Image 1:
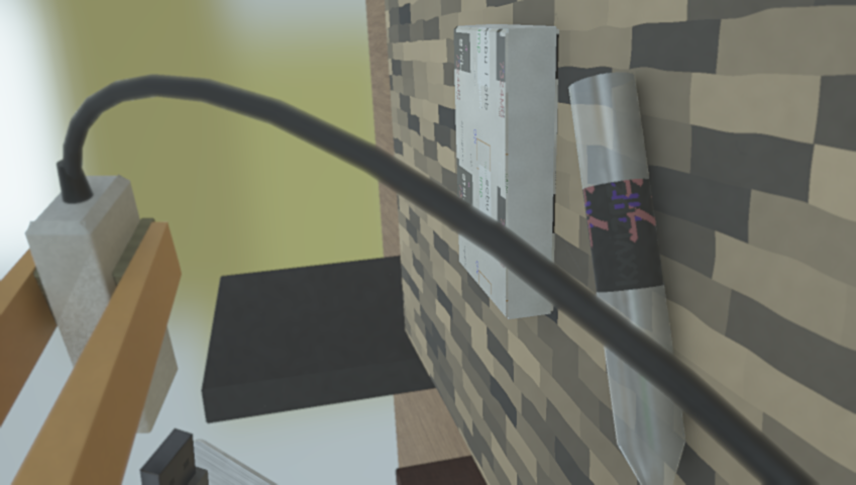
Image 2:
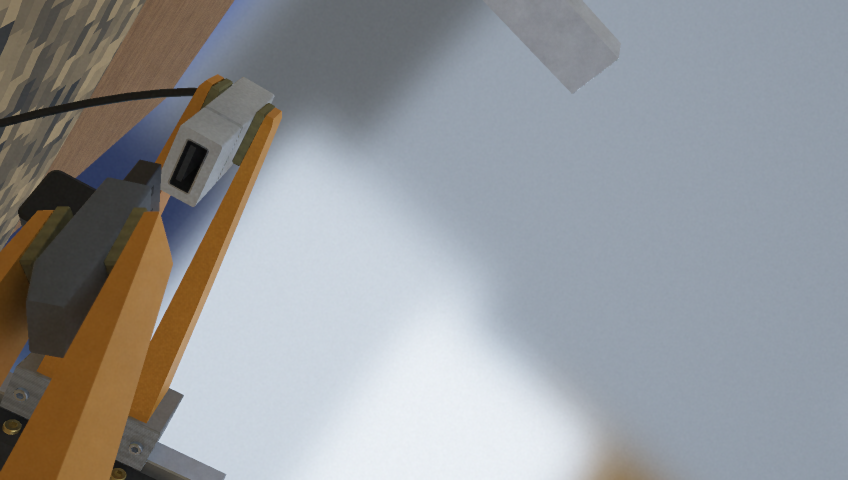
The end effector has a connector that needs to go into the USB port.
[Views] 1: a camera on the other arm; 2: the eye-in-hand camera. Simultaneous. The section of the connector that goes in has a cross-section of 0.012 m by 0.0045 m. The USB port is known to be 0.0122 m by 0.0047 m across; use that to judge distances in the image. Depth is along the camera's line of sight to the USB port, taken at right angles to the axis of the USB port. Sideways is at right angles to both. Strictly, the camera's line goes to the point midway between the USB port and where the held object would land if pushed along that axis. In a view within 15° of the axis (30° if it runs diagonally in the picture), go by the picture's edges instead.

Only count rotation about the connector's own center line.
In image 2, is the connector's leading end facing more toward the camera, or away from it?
Away
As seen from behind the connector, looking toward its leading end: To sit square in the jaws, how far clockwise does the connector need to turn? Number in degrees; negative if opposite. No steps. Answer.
-13
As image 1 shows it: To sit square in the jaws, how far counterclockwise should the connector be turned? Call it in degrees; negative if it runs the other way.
-13
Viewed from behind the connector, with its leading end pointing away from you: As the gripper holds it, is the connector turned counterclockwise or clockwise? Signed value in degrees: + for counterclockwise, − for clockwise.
-13
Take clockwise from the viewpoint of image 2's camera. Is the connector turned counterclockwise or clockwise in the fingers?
Clockwise
